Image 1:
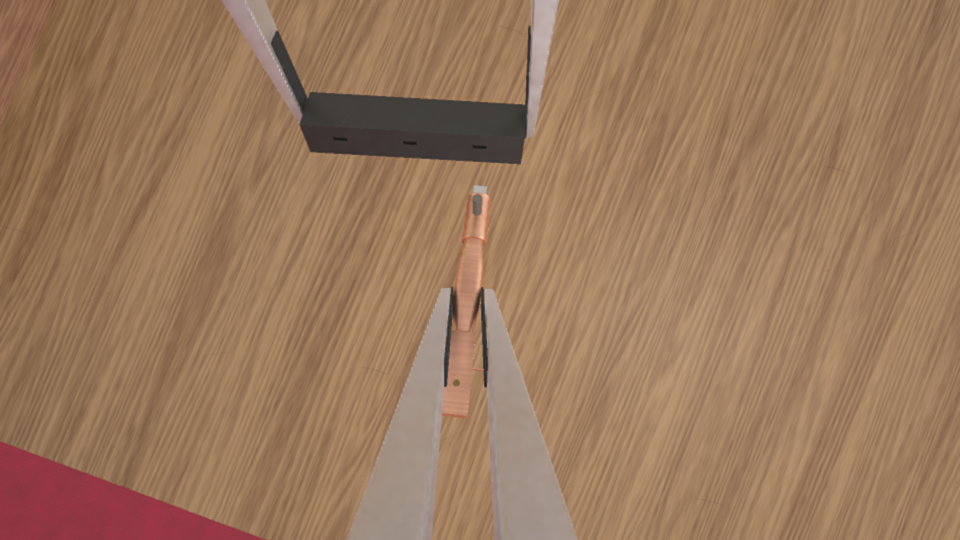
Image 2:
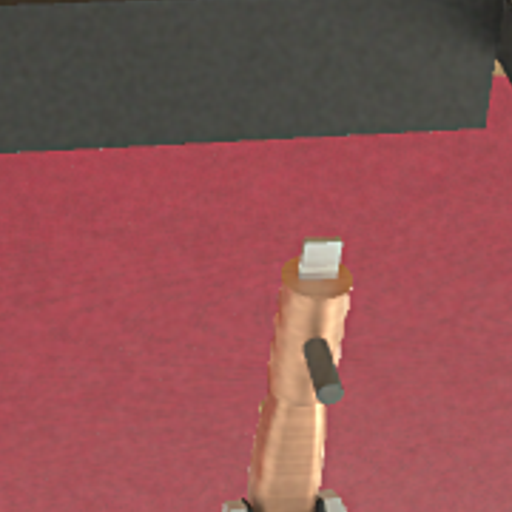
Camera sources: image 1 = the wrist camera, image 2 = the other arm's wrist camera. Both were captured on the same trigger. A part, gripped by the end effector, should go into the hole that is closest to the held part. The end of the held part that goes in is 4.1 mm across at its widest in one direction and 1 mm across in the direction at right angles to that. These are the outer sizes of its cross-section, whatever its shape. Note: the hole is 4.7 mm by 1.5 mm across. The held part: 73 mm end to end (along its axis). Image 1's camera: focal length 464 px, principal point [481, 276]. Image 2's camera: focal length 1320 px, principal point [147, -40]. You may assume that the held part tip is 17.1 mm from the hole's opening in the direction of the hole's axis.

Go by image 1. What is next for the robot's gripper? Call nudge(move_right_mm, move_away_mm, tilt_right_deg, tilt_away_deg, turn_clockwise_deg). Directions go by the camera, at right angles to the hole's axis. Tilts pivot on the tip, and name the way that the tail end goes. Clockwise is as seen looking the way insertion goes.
nudge(-1.2, -0.3, 3, -2, 0)
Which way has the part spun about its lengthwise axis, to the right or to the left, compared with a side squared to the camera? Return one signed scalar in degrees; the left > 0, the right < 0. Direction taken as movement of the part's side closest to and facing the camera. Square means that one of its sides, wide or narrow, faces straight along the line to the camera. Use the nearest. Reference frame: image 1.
+3
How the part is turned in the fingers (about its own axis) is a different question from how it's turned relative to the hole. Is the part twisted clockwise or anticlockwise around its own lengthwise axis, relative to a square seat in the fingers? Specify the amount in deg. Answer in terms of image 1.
0 degrees
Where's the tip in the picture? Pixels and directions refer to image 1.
[480, 186]
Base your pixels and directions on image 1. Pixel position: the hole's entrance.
[479, 147]
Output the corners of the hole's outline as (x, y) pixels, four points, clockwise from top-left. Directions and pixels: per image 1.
[472, 145], [486, 145], [486, 149], [472, 148]
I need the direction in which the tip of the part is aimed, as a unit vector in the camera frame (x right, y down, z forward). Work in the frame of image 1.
[0.10, -0.88, 0.46]
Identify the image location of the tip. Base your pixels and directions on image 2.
[323, 239]
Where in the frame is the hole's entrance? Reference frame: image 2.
[324, 106]
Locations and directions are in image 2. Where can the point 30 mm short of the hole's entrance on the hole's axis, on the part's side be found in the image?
[305, 335]
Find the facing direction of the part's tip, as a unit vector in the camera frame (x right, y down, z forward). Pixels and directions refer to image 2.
[0.07, -0.88, -0.46]
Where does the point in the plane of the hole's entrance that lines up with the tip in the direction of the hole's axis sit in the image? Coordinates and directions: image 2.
[335, 104]
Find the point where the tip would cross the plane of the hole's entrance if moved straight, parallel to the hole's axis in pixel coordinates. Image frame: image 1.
[482, 148]
